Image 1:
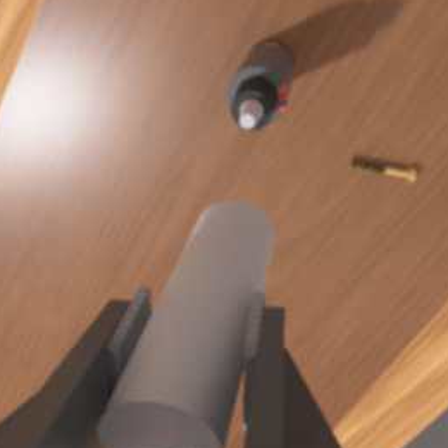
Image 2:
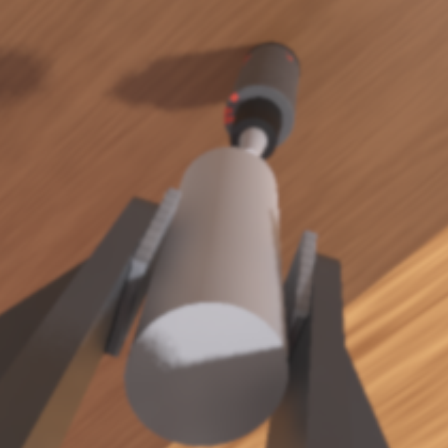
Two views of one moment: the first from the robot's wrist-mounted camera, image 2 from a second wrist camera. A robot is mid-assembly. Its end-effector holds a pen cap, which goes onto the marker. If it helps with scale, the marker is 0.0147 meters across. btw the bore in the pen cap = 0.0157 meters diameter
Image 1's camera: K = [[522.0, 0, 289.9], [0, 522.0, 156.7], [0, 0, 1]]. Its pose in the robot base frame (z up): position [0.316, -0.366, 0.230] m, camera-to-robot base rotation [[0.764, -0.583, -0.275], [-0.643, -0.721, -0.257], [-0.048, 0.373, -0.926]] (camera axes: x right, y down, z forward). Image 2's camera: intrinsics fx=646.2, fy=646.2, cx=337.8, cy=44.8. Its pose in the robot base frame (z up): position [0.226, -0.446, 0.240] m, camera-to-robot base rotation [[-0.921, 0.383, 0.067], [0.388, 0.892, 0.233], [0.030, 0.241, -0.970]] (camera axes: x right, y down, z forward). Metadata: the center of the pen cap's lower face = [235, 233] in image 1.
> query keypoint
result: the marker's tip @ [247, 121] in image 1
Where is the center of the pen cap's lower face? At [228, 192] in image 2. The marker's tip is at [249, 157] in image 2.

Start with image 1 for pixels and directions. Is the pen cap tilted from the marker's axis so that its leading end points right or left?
right
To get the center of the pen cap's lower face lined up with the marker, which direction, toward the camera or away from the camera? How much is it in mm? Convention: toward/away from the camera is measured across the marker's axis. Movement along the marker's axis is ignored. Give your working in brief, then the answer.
Image 1: leading end at [235, 233], marker at [247, 121]
Image 2: leading end at [228, 192], marker at [249, 157]
Let g be the gap along the axis, d the offset away from image 1's camera, and s the offset to the right in image 1
s ≈ 6.4 mm
In image 1 it looks 24.6 mm out along the axis: 0.33 g + 0.94 d - 0.06 s = 24.6
In image 2 it looks 7.2 mm out along the axis: 0.41 g - 0.85 d - 0.33 s = 7.2
Solving: g = 45.0 mm, d = 10.8 mm
So: toward, 10.8 mm
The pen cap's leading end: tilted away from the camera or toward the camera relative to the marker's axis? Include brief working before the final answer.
If it were straight, the pen cap would be seen about 31° from end-on
It's seen about 37° from end-on
Its tail end leans 37 - 31 = 6° away from the camera, so its leading end points toward the camera
So: toward
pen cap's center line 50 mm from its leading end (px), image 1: [162, 436]
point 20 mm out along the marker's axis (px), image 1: [237, 145]
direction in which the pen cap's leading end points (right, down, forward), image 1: [0.12, -0.45, 0.89]
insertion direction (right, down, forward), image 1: [0.05, -0.37, 0.93]
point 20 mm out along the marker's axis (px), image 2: [240, 192]
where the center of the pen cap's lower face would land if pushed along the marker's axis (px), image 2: [252, 111]
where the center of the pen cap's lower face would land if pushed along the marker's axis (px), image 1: [256, 159]
